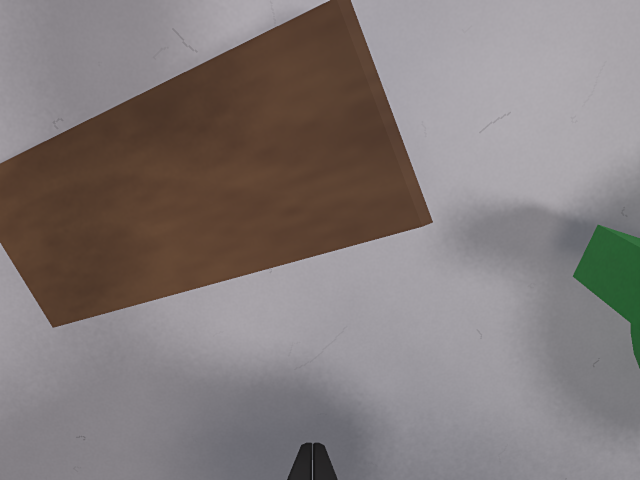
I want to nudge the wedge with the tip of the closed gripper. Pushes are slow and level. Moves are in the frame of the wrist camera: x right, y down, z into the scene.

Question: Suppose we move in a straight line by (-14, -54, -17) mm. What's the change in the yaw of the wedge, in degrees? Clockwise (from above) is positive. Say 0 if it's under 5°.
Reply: 0

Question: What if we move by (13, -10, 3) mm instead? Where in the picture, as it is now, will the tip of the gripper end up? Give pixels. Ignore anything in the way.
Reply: (366, 405)

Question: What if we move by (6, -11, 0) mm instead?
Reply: (338, 402)
